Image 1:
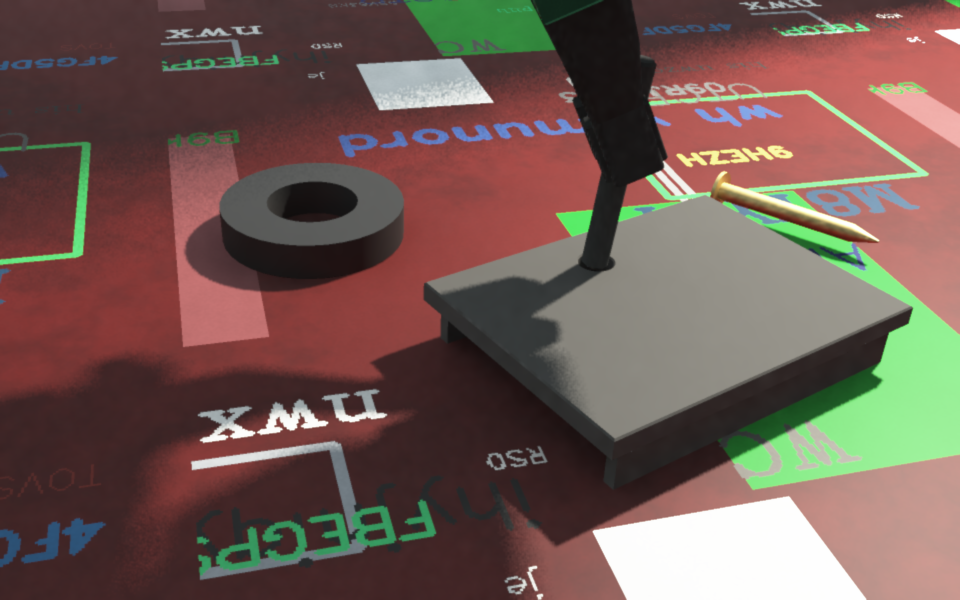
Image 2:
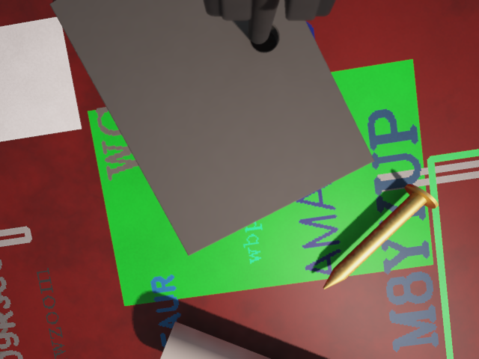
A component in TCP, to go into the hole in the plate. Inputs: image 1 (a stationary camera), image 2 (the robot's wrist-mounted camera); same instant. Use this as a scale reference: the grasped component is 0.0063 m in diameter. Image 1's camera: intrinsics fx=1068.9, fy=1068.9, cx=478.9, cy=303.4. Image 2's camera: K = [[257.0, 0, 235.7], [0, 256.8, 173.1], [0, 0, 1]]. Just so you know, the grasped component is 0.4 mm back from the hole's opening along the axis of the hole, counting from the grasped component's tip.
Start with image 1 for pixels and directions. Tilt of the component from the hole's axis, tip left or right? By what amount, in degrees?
Left, 6°

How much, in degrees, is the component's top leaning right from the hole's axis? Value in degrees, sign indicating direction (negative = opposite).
6

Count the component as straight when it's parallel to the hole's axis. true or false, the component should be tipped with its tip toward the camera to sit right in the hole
false

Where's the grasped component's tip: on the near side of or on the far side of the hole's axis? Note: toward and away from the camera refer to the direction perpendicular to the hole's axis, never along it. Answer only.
Near side

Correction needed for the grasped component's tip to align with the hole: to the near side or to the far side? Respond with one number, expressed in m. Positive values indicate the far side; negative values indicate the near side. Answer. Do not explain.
0.0019
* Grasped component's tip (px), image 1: (594, 263)
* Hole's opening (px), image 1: (595, 261)
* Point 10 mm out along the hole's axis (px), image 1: (600, 224)
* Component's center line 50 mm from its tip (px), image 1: (642, 60)
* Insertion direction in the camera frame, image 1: [-0.04, 0.85, 0.53]
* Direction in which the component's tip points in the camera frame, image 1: [-0.15, 0.84, 0.52]
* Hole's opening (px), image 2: (264, 37)
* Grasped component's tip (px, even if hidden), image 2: (258, 33)
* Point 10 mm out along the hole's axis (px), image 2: (267, 19)
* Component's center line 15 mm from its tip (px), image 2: (262, 11)
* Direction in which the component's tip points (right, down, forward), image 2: [0.02, -0.19, 0.98]
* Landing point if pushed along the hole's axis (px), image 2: (258, 34)
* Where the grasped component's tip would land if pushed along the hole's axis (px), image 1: (593, 265)

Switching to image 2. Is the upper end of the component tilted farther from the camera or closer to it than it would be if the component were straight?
closer

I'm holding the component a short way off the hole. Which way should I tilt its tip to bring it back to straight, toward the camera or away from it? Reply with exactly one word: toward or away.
toward

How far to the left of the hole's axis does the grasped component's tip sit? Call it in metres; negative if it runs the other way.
0.0019

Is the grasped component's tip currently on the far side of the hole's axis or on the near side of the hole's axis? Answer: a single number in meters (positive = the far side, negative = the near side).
0.0006
